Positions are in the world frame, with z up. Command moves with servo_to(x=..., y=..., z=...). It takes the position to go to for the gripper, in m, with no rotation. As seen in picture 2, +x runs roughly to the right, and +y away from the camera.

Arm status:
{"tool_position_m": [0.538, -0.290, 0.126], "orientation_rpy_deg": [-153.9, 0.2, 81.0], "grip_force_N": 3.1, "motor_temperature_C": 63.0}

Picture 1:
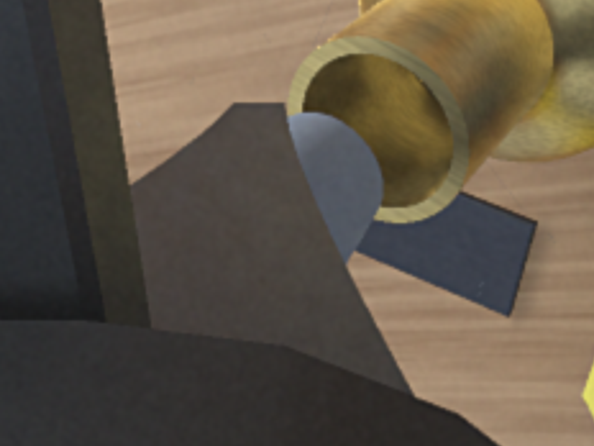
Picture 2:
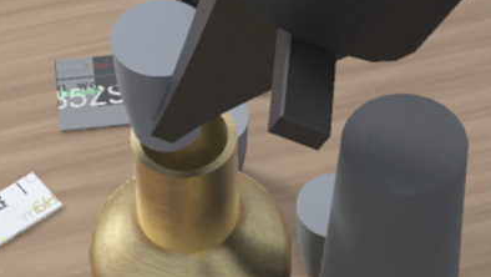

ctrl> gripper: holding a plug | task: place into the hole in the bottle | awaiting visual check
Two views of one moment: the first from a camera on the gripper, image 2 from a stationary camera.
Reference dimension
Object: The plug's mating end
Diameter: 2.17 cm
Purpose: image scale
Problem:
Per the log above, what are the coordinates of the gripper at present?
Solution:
[0.538, -0.290, 0.126]
